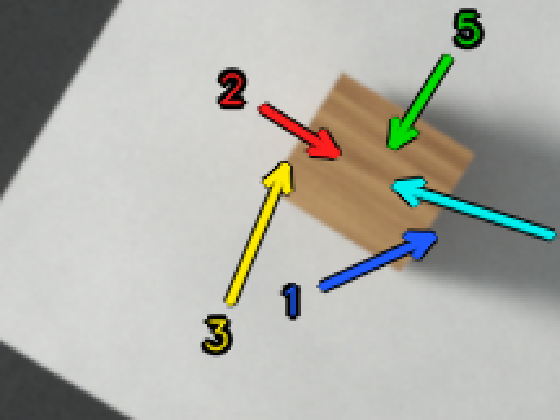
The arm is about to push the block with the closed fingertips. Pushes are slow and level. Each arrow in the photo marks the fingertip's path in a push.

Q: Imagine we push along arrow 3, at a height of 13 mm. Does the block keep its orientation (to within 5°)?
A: No.

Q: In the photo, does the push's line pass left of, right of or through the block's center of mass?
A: Left of it

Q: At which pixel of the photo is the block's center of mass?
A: (372, 174)

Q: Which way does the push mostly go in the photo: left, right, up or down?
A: up

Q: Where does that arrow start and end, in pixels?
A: From (230, 301) to (285, 167)
